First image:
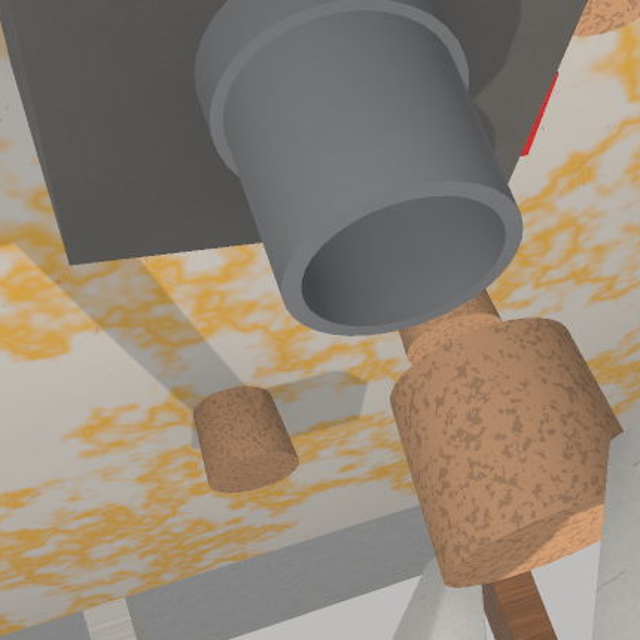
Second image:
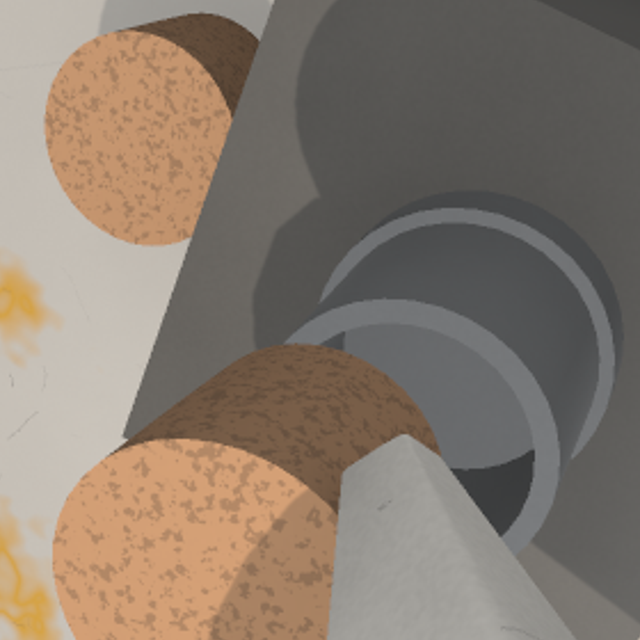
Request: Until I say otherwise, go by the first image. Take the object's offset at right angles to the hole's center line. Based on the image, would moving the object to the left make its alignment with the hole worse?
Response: No

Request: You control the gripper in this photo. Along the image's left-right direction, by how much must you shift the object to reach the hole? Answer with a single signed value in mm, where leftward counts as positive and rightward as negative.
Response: +4.9 mm

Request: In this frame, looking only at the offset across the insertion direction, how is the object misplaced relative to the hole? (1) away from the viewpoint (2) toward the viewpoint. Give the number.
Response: 1

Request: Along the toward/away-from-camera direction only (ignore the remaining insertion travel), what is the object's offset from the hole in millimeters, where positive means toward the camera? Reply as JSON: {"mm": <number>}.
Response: {"mm": -5.7}

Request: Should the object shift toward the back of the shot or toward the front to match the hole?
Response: Toward the front
